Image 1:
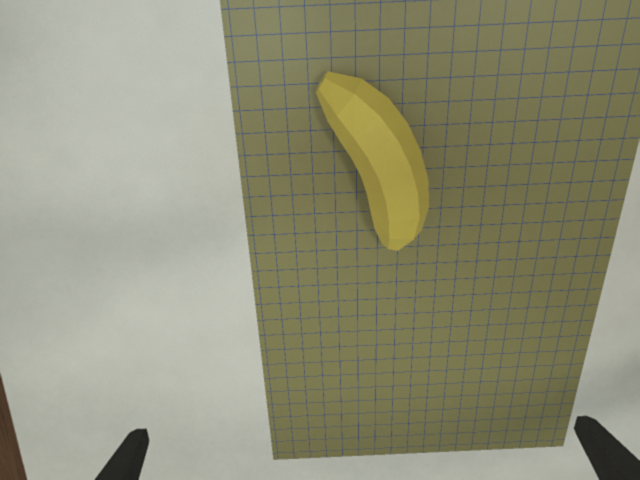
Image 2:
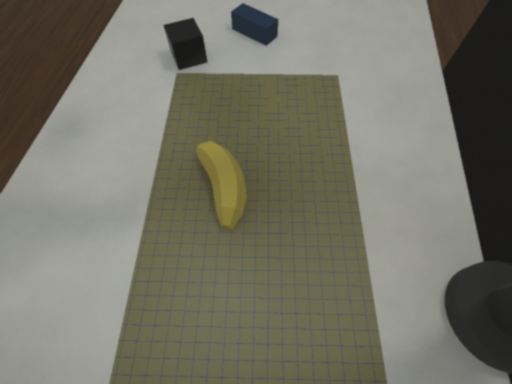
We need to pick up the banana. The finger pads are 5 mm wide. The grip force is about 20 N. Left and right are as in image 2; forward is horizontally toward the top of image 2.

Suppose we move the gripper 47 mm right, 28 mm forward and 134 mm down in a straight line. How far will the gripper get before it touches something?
All the way
